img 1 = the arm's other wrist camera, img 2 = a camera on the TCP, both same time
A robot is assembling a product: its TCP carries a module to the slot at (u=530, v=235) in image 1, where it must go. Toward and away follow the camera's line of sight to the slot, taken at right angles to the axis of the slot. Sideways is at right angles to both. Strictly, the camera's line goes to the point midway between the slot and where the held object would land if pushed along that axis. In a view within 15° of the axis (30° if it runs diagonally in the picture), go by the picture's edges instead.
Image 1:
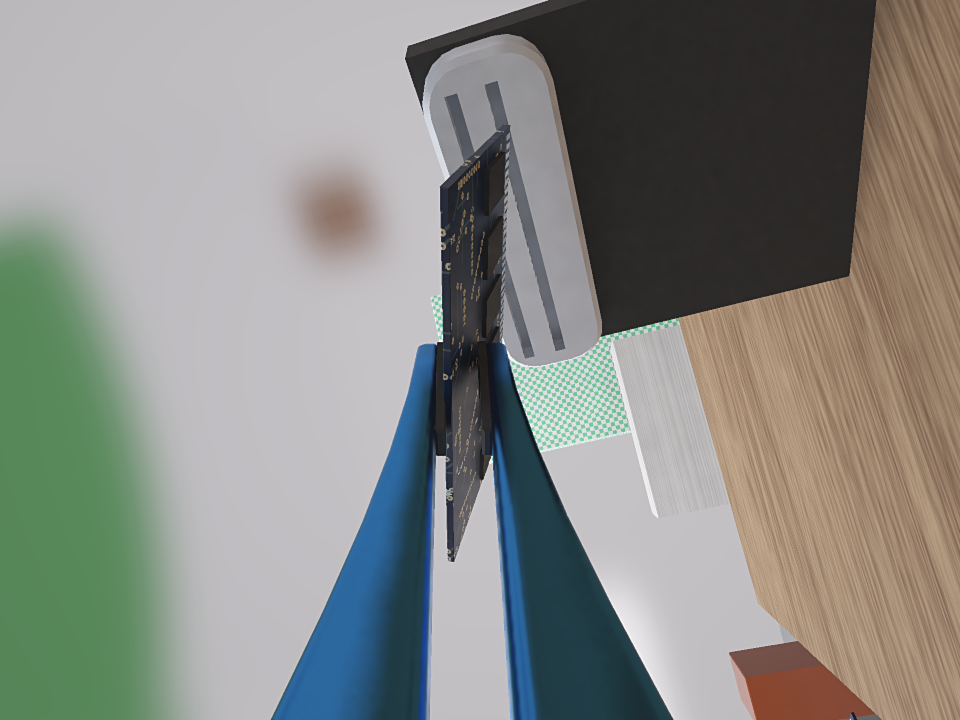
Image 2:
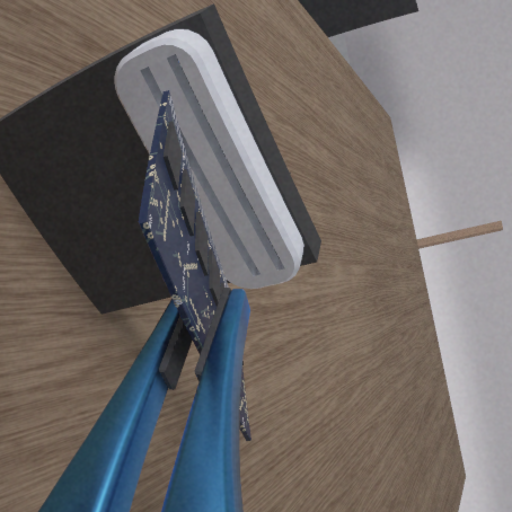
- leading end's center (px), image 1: [501, 299]
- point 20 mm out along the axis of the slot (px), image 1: [538, 271]
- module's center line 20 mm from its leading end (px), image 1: [483, 336]
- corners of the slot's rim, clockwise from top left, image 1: [484, 86], [497, 82], [565, 347], [555, 350]
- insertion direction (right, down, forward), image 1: [-0.04, -0.62, 0.78]
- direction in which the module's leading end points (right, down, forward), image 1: [0.23, -0.51, 0.83]
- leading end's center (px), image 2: [204, 220]
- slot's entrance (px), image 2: [203, 181]
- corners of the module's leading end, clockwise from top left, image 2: [165, 98], [171, 97], [236, 308], [231, 309]
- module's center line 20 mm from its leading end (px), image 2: [203, 269]
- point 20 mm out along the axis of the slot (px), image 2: [184, 214]
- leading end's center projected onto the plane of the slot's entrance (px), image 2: [229, 172]
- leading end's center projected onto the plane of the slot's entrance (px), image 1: [495, 246]
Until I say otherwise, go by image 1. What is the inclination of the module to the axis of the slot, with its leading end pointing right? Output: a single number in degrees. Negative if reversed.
14.1
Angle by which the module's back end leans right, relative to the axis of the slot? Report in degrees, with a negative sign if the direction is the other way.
-14.1
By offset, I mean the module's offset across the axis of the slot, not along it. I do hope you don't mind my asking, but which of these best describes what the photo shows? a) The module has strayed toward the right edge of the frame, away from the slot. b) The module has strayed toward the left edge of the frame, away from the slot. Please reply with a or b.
b
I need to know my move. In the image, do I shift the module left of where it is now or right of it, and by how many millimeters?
Right of it, 10.7 mm
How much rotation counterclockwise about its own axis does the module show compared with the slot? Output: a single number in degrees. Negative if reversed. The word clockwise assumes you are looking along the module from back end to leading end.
-15.9
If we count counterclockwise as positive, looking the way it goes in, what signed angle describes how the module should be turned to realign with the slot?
15.9°
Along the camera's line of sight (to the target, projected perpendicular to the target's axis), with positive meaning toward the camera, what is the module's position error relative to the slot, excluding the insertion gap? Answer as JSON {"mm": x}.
{"mm": -1.3}
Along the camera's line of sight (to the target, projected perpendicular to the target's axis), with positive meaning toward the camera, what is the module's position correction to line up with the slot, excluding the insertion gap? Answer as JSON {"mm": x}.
{"mm": 1.3}
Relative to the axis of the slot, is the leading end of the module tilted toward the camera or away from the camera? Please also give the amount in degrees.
10.0° away
